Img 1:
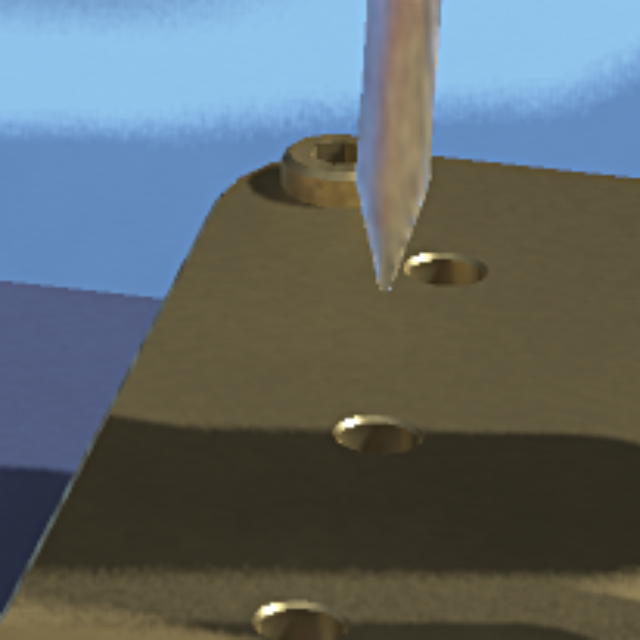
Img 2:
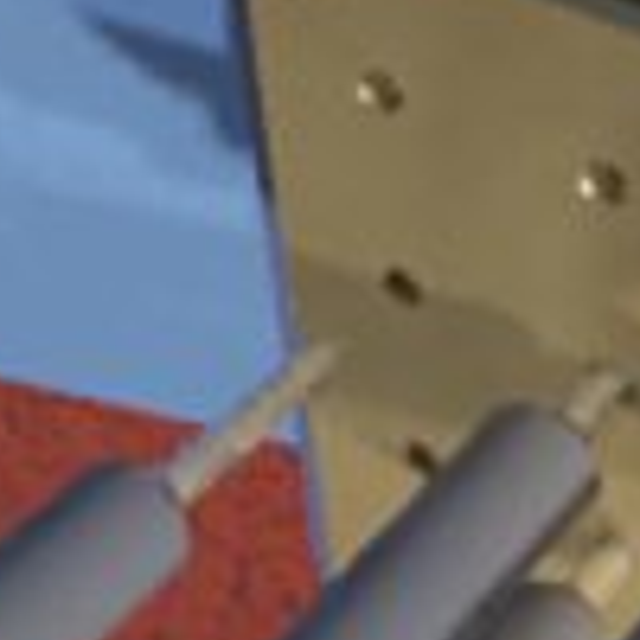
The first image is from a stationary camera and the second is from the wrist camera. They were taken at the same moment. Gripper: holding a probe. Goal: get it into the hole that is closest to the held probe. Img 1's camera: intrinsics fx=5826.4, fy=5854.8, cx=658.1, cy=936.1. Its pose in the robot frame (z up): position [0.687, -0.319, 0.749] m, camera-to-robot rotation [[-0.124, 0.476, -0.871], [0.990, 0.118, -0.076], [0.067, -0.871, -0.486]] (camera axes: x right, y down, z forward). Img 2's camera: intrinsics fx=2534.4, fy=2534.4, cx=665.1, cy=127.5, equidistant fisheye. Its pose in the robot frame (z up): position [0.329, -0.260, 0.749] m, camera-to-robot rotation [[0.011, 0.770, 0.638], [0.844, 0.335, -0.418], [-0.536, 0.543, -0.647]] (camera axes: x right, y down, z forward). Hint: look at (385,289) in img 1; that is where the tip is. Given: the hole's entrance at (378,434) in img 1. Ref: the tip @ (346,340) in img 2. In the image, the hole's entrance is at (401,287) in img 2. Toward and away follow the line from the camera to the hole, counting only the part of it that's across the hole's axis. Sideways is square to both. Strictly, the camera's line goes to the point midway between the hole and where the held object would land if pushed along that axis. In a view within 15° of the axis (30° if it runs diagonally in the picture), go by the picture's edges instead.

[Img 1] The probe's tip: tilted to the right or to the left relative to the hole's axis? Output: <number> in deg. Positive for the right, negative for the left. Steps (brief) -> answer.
Tip at (385,289)
10 mm back along its center line: (400,60)
If it were straight, that would be at (395,67)
The difference has a component of 4.8 px to the right
At about 23.87 px/mm, that's 4.8 / 23.87 = 0.2 mm
Its rear end leans asin(0.2 / 10) = 1° that way, so its tip points to the left
So: -1
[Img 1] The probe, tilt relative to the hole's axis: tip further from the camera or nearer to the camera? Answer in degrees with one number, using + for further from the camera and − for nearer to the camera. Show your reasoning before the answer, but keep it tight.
Tip at (385,289)
10 mm back along its center line: (400,60)
If it were straight, that would be at (395,67)
The difference has a component of 9.0 px further from the camera
At about 8.59 px/mm, that's 9.0 / 8.59 = 1.0 mm
Its rear end leans asin(1.0 / 10) = 6° that way, so its tip points nearer to the camera
So: -6
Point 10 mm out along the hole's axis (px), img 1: (388,218)
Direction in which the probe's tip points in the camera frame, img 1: [-0.08, 0.92, 0.39]
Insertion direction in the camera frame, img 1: [-0.07, 0.87, 0.49]
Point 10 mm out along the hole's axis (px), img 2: (319,366)
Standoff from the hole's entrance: 6.7 mm
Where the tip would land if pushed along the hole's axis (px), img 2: (401,287)
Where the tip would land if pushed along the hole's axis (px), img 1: (378,434)
